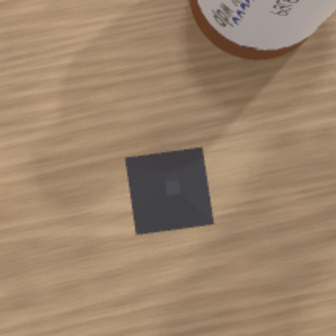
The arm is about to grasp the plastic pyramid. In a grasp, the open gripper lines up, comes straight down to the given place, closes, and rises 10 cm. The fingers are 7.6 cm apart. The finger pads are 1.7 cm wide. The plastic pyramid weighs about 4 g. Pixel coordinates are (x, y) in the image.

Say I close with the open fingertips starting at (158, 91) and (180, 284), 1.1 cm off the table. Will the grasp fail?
Yes
